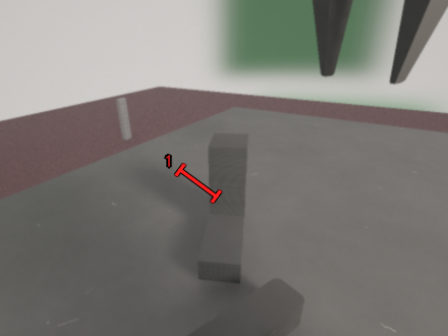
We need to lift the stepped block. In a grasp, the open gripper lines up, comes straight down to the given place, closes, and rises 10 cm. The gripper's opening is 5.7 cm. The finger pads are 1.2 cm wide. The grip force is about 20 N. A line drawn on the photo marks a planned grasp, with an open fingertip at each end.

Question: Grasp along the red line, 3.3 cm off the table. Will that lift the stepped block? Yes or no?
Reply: No
